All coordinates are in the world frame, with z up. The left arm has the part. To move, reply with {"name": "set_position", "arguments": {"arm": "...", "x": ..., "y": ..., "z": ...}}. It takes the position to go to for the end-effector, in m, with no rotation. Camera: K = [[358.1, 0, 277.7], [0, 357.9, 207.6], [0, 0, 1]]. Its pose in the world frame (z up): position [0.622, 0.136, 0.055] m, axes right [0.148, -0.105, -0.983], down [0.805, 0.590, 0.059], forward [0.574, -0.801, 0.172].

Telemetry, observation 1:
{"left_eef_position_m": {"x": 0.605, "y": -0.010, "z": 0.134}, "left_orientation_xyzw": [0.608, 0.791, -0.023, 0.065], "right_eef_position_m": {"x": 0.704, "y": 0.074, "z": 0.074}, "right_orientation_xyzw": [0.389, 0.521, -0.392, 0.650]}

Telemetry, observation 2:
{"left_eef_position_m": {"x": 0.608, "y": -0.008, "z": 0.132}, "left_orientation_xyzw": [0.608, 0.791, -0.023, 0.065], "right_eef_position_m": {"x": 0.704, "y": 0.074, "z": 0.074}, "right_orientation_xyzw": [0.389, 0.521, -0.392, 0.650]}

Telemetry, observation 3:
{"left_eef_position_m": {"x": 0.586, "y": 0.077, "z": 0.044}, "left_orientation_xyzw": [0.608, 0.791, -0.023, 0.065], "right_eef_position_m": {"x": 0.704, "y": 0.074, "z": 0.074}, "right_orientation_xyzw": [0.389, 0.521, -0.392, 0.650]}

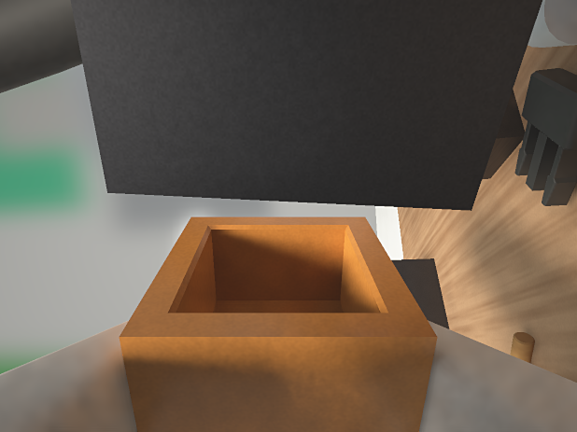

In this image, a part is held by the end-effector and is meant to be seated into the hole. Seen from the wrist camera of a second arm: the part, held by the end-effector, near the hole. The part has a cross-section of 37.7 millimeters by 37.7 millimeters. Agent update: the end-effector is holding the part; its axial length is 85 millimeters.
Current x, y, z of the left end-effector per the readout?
{"x": 0.586, "y": 0.077, "z": 0.044}

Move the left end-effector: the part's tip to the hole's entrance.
{"name": "set_position", "arguments": {"arm": "left", "x": 0.620, "y": 0.066, "z": 0.052}}

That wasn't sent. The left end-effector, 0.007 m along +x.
{"name": "set_position", "arguments": {"arm": "left", "x": 0.593, "y": 0.077, "z": 0.044}}
